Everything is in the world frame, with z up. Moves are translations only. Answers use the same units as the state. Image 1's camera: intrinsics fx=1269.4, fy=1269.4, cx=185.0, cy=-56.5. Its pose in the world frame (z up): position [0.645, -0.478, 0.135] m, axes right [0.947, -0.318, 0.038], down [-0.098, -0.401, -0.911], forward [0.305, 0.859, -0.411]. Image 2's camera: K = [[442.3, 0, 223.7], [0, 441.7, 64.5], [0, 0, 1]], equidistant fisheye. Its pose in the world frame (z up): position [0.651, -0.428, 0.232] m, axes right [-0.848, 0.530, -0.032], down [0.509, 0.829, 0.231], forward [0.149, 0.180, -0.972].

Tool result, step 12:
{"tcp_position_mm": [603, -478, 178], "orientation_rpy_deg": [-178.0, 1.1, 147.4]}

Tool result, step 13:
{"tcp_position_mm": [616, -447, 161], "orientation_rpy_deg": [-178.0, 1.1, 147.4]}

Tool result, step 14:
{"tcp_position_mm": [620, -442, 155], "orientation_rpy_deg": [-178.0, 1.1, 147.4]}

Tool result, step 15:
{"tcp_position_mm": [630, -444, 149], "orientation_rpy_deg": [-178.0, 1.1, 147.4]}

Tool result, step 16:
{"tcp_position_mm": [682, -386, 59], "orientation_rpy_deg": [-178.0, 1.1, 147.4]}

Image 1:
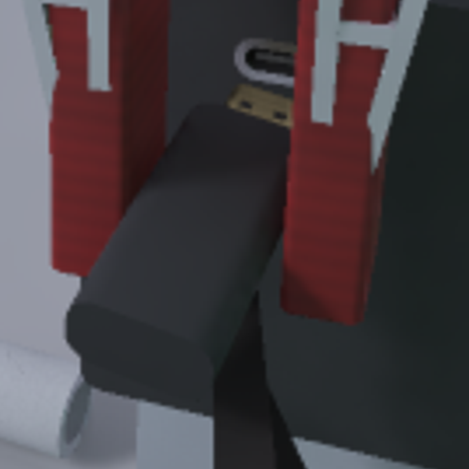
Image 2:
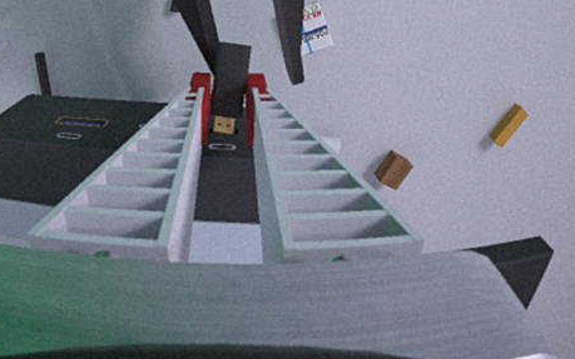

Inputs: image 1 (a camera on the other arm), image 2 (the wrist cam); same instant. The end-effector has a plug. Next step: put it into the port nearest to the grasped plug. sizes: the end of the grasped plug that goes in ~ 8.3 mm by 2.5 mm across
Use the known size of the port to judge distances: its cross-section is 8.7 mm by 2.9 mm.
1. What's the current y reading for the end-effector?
-386 mm
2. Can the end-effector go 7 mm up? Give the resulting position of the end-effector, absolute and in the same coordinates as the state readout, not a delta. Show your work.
Now at [682, -386, 59]
Move by [0, 0, 7]
x: 682 + 0 = 682
y: -386 + 0 = -386
z: 59 + 7 = 66
=> [682, -386, 66]
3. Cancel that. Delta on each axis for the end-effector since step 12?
[79, 92, -119]
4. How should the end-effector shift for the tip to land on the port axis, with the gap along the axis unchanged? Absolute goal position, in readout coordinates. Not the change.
[682, -386, 60]
